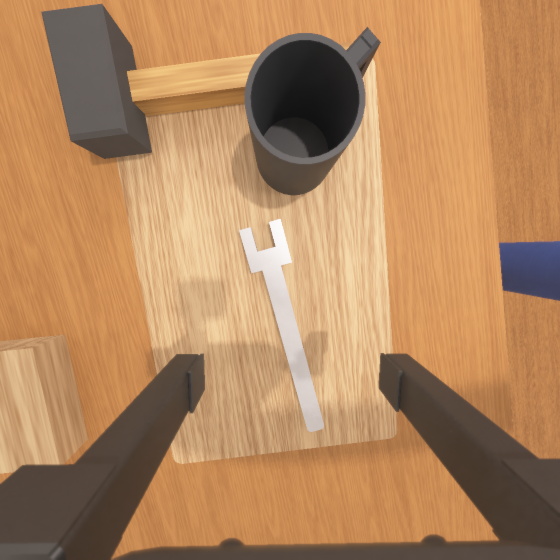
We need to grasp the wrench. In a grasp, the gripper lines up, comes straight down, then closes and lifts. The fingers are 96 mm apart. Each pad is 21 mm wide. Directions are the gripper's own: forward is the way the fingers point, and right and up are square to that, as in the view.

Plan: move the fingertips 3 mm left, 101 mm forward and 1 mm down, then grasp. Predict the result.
It's held firmly, and lifts cleanly.
